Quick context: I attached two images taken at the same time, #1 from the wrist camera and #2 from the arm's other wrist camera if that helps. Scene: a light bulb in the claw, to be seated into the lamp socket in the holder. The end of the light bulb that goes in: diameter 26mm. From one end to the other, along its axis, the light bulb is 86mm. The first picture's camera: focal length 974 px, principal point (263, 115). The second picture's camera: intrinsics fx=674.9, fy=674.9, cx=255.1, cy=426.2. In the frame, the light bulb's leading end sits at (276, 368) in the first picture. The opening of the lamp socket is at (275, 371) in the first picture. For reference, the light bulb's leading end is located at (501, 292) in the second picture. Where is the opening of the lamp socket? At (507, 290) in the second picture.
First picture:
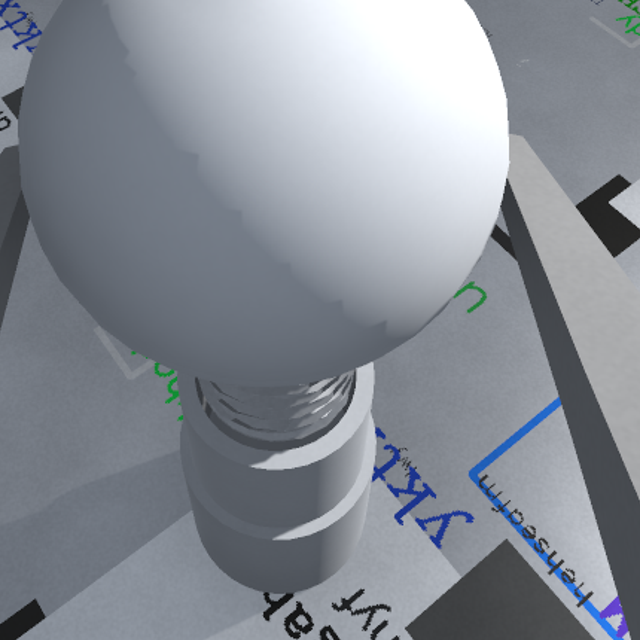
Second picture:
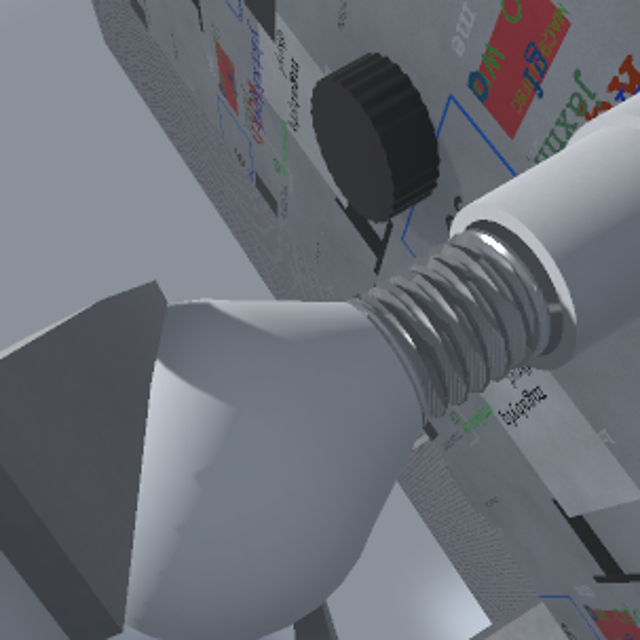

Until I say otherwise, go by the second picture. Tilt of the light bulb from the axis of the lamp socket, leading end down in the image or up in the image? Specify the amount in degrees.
Up, 1°

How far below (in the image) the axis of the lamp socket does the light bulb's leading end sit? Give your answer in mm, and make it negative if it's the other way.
-0.1

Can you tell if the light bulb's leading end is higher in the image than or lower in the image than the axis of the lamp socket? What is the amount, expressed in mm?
Higher, 0.1 mm
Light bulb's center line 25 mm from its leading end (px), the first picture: (271, 289)
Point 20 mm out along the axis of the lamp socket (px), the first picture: (273, 310)
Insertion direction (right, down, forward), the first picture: [0.02, 0.65, 0.76]
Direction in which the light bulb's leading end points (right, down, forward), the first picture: [0.04, 0.65, 0.76]
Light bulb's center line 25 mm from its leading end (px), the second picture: (381, 366)
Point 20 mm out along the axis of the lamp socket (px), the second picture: (411, 347)
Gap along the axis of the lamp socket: 1.2 mm
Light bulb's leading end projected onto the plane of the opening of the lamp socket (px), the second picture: (507, 289)
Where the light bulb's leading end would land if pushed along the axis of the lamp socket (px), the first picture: (276, 371)
